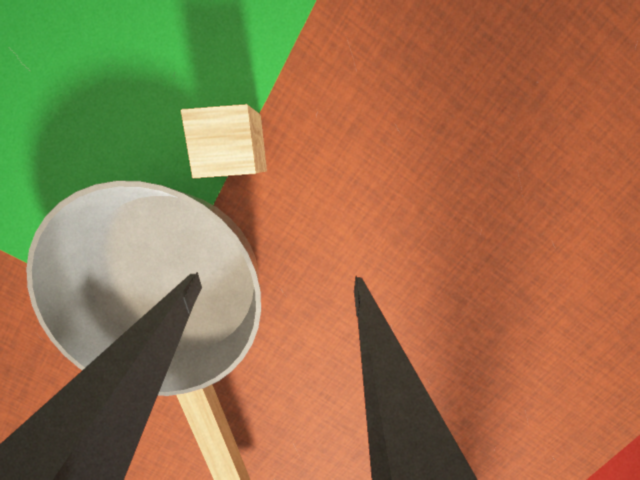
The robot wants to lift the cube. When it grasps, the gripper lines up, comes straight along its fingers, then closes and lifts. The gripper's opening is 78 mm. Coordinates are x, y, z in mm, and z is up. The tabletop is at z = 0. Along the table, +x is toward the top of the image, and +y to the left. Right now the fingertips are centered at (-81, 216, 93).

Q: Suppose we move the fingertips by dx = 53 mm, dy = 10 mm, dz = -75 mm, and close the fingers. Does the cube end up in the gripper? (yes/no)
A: no
